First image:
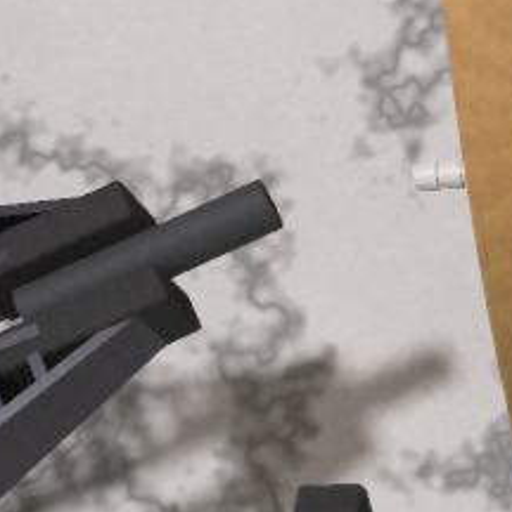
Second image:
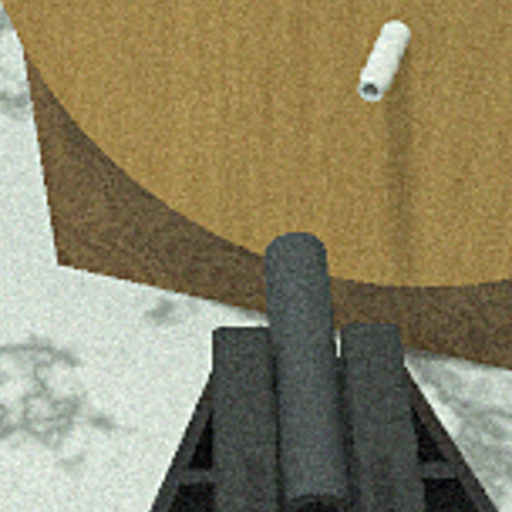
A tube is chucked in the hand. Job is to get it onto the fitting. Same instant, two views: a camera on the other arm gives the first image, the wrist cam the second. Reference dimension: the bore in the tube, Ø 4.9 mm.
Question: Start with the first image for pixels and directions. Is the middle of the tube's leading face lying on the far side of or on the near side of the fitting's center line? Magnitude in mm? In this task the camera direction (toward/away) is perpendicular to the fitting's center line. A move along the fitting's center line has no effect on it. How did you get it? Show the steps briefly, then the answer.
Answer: The first image: leading end at (271,203), fitting at (415,178)
The second image: leading end at (295,253), fitting at (370,91)
Let g be the gap along the axis, d the offset away from the first image's camera, and s the offset downward in the first image
s ≈ 1.5 mm
In the first image it looks 22.8 mm out along the axis: 0.99 g - 0.14 d = 22.8
In the second image it looks 23.0 mm out along the axis: 0.6 g + 0.79 d + 0.13 s = 23.0
Solving: g = 24.5 mm, d = 10.3 mm
Final answer: Far side, 10.3 mm
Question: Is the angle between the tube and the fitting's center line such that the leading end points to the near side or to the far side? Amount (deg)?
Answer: Far side, 9 degrees
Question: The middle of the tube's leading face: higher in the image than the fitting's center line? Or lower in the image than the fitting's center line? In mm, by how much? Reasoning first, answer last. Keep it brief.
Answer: Leading end at (271,203), fitting at (415,178)
Gap along the axis ≈ 24.6 mm
Pushed straight on, it lands at (425,187)
Its miss has a component of 9.7 px toward the bottom of the picture
Scale that way ≈ 6.63 px/mm
Offset = 9.7 / 6.63 = 1.5 mm
Final answer: Lower, 1.5 mm
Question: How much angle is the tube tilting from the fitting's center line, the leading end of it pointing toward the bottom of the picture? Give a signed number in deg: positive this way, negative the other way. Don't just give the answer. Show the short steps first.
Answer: Leading end at (271,203)
30 mm back along its center line: (97,282)
If it were straight, that would be at (84,222)
The difference has a component of 60.7 px toward the bottom of the picture
At about 6.48 px/mm, that's 60.7 / 6.48 = 9.4 mm
Its rear end leans asin(9.4 / 30) = 18° that way, so its leading end points toward the top of the picture
Final answer: -18
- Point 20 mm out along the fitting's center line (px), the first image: (284,192)
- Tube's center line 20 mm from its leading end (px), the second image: (304,366)
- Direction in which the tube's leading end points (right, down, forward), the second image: [-0.01, -0.74, 0.67]
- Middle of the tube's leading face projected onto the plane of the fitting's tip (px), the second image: (344,144)
